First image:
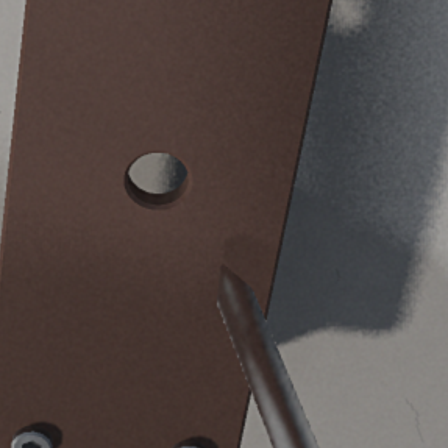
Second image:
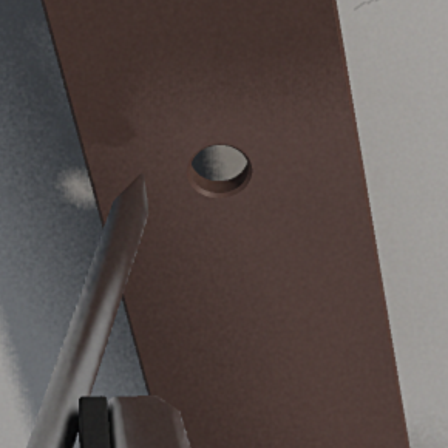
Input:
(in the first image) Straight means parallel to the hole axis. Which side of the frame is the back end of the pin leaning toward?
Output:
Right

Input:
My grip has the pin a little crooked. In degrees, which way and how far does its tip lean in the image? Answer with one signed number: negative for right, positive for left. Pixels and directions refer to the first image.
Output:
11°

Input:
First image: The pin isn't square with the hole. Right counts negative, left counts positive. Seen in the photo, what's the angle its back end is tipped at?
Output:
-11°

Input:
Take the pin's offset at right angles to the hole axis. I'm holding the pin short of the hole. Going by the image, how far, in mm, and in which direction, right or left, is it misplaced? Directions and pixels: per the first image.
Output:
6.0 mm, right

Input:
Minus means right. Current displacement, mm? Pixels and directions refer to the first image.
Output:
-6.0 mm

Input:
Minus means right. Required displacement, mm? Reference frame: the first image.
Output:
6.0 mm

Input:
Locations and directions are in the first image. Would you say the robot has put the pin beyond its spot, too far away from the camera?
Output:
Yes

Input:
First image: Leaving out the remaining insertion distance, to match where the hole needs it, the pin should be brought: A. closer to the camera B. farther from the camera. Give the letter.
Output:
A
